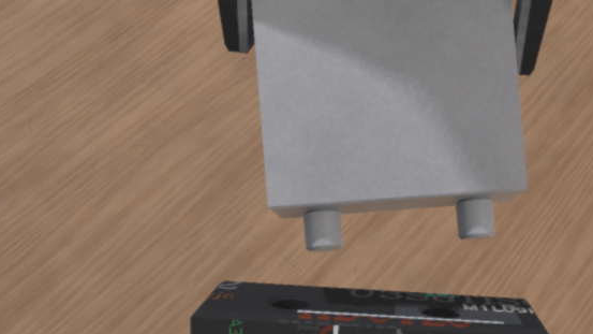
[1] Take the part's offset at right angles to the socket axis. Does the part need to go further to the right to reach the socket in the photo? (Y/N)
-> N
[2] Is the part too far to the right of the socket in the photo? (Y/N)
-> Y
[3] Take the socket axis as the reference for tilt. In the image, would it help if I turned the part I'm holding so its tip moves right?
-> No
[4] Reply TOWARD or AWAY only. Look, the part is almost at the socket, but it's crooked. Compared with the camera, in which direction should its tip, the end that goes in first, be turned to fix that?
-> AWAY
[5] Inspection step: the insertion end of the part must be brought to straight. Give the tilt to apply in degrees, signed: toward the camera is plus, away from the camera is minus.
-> -18°
